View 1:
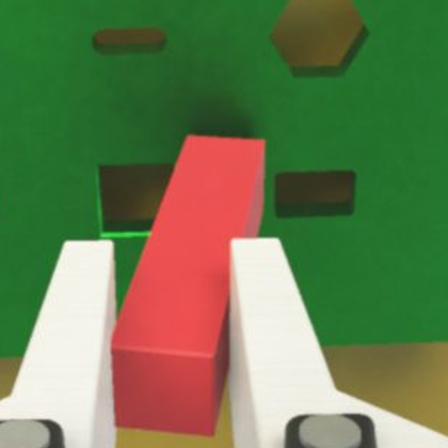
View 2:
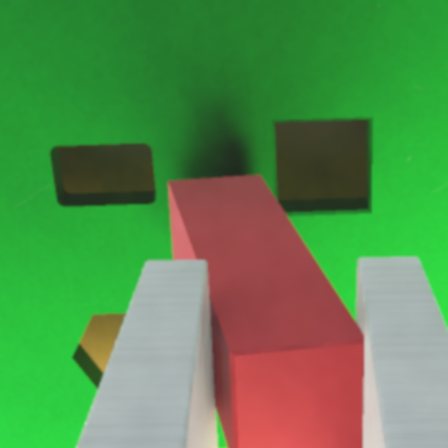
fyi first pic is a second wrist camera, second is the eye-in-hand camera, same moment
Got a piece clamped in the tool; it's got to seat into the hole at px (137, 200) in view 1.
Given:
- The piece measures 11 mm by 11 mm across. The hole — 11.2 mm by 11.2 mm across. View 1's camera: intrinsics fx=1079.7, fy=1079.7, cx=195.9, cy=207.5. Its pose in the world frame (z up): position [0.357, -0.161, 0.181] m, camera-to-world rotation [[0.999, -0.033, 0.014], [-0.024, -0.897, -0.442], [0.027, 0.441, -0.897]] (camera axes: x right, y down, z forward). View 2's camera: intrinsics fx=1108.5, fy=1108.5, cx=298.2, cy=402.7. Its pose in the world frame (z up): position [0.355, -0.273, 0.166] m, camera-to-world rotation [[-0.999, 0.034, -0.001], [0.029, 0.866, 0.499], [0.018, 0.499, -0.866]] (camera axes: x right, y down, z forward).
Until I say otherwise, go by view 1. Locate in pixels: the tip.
(226, 171)
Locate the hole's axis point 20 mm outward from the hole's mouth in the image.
(134, 265)
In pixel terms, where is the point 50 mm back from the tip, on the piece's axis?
(162, 389)
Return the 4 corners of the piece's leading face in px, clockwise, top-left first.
(188, 134), (264, 139), (262, 207), (188, 202)
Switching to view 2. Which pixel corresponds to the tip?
(216, 221)
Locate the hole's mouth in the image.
(322, 167)
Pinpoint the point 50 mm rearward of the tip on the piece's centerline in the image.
(298, 404)
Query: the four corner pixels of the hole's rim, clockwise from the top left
(274, 123), (369, 120), (369, 210), (277, 213)
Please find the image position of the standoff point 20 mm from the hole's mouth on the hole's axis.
(329, 228)
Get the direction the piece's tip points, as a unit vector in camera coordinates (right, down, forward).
[-0.20, -0.44, 0.88]
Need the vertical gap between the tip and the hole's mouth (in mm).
3 mm
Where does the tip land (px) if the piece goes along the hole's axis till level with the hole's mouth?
(217, 214)
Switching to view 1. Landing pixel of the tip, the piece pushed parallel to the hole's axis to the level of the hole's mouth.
(225, 164)
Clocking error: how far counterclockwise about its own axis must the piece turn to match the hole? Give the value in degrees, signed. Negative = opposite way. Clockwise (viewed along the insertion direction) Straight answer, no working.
1
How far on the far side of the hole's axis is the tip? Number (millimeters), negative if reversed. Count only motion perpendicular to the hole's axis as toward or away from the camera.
-5
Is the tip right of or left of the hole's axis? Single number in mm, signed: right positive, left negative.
13
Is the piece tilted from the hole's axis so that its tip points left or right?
right
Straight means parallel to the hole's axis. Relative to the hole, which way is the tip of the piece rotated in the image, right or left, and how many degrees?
Right, 11 degrees
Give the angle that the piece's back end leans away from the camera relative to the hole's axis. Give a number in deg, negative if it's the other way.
3
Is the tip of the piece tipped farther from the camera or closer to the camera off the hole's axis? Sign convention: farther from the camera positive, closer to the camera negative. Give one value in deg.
-3
